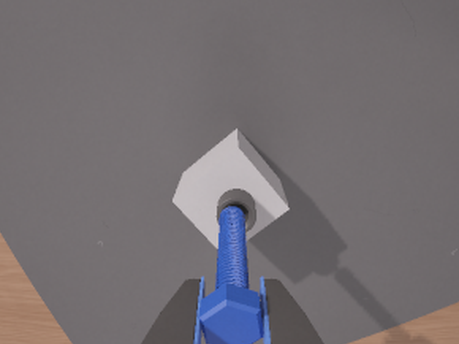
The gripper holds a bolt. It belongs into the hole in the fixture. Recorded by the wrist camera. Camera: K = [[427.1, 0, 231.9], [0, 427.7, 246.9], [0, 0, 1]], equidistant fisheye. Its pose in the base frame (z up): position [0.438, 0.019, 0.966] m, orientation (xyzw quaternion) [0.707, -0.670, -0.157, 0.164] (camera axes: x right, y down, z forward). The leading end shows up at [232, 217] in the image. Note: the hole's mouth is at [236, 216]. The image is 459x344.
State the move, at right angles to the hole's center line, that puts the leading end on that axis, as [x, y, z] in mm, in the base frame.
[-4.7, -2.0, 0.0]

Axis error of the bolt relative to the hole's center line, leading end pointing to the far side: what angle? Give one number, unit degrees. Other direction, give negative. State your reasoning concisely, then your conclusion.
If it were straight, the bolt would be seen about 22° from end-on
It's seen about 25° from end-on
Its back end leans 25 - 22 = 3° to the far side, so its leading end points to the near side
So: -3

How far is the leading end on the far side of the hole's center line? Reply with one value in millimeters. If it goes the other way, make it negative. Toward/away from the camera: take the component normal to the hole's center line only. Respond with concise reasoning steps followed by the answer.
Leading end at [232, 217], hole at [236, 216]
Gap along the axis ≈ 12.5 mm
Pushed straight in, it lands at [232, 206]
Its miss has a component of 10.6 px to the near side
Scale that way ≈ 2.22 px/mm
Offset = 10.6 / 2.22 = 4.8 mm
So: -4.8

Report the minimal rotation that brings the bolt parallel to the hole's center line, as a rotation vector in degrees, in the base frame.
[0, 2, 0]

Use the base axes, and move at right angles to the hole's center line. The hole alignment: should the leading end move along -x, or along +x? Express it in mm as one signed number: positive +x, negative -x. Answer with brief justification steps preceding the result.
Move right ≈ 1.7 mm, along [0.06, -1.00, 0.00]
Move to the far side ≈ 4.8 mm, along [-1.00, -0.06, 0.00]
x: 1.7 × 0.06 + 4.8 × -1.0 = -4.7 mm
So: -4.7

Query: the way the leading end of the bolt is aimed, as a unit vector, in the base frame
[0.04, 0.01, -1.00]

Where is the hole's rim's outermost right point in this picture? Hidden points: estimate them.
[248, 216]

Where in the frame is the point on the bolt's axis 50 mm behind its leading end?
[232, 290]

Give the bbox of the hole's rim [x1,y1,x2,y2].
[224, 205, 248, 228]

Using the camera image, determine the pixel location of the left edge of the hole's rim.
[224, 216]

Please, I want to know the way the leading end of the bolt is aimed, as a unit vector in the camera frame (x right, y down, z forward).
[0.00, -0.48, 0.88]

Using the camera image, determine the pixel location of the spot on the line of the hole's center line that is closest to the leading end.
[236, 228]

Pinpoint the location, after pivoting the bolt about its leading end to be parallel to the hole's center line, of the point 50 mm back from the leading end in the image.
[231, 284]
